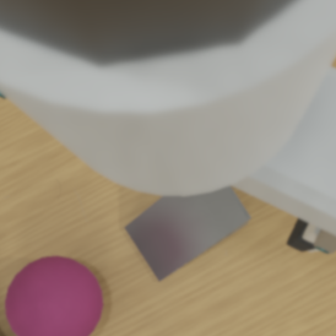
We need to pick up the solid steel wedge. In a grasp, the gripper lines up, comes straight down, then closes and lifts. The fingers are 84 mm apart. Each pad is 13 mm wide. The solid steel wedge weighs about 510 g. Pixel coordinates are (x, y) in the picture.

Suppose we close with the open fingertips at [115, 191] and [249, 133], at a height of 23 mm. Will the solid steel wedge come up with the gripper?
No
